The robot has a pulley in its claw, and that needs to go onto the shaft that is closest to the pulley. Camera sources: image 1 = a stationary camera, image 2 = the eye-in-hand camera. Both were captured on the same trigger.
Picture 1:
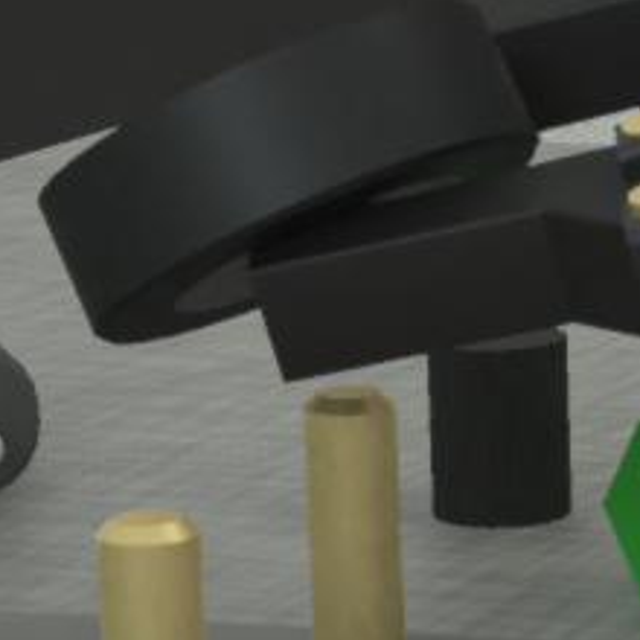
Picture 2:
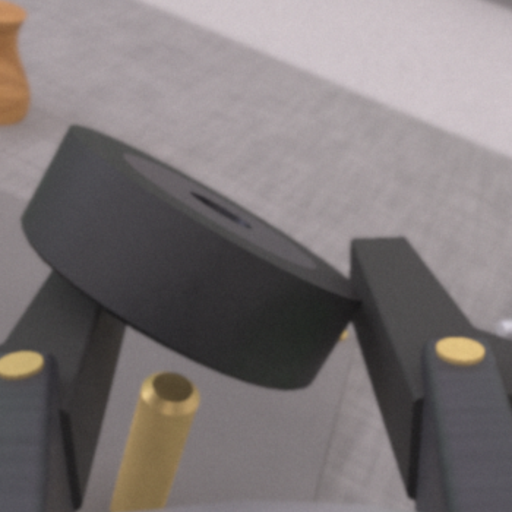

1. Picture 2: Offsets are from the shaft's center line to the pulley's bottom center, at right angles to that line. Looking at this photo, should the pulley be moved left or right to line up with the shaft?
It should be moved right.
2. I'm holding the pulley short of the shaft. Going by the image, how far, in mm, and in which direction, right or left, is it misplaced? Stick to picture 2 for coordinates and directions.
3.9 mm, left
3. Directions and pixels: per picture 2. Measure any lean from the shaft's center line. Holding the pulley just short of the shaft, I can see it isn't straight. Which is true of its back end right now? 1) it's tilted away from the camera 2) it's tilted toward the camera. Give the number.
1
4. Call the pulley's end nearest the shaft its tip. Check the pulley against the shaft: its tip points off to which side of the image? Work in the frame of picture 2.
Left
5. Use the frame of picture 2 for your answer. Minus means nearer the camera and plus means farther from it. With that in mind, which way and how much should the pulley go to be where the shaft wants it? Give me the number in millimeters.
-1.6 mm
